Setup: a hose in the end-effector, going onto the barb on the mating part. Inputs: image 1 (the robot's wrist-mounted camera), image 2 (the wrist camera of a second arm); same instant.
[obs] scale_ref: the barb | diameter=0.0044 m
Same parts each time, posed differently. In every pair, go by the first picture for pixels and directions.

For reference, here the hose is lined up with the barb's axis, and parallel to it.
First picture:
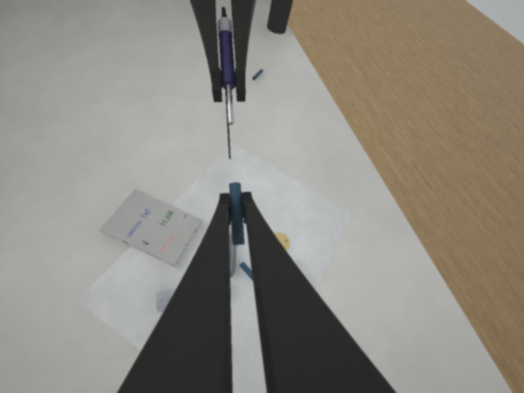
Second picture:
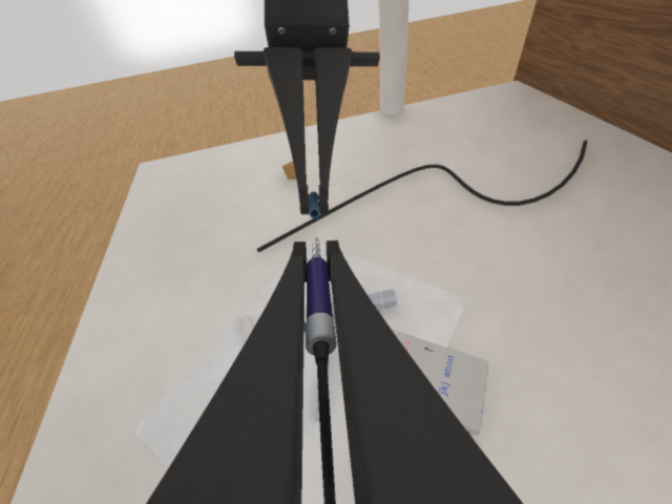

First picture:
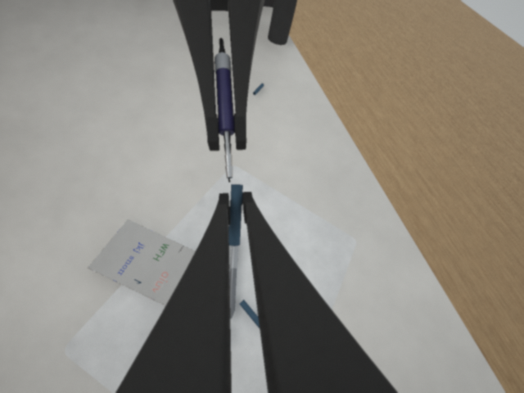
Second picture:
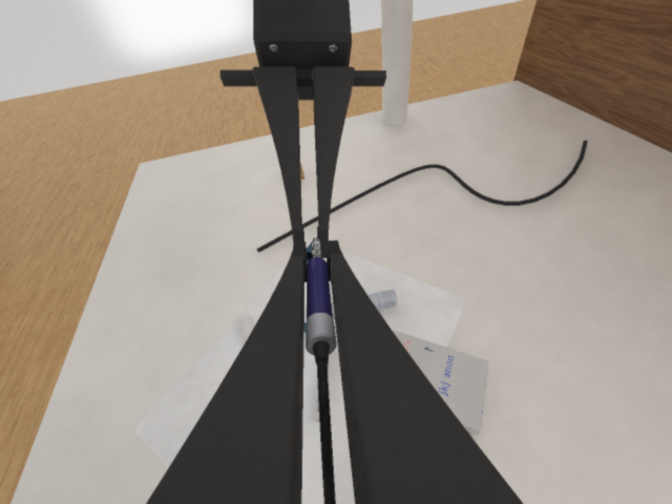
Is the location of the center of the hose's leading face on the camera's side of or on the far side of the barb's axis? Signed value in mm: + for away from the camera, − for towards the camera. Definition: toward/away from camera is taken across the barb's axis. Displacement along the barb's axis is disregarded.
10.1
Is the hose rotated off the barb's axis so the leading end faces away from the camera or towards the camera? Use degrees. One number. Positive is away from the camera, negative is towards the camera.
-17
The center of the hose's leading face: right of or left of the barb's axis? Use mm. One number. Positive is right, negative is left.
4.0
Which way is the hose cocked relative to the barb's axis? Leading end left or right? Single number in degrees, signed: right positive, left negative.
6
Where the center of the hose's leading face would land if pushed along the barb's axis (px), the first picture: (237, 182)

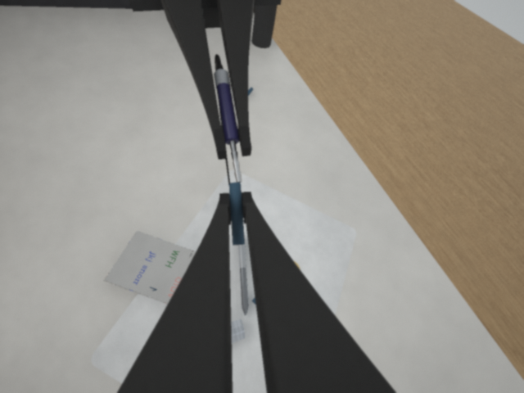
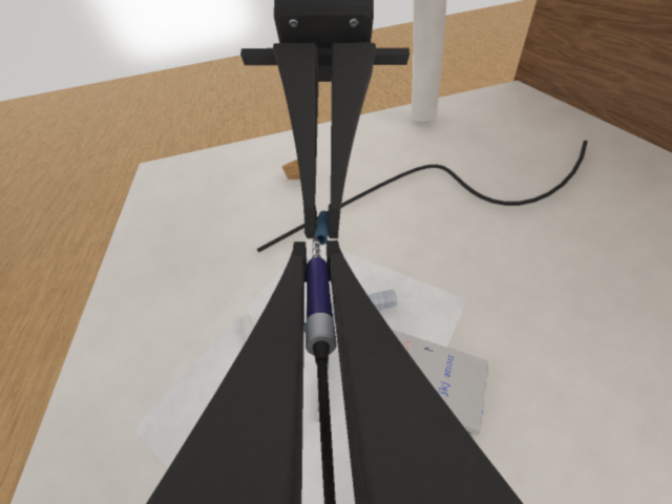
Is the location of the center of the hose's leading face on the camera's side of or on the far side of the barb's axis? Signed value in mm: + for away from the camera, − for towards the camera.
-0.2
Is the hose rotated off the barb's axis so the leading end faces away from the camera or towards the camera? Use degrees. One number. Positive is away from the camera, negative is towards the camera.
-1
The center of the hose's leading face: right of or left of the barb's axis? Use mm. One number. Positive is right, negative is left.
-2.7
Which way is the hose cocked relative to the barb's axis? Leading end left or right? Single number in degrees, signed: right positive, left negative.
5
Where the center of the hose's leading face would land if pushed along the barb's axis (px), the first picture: (234, 182)
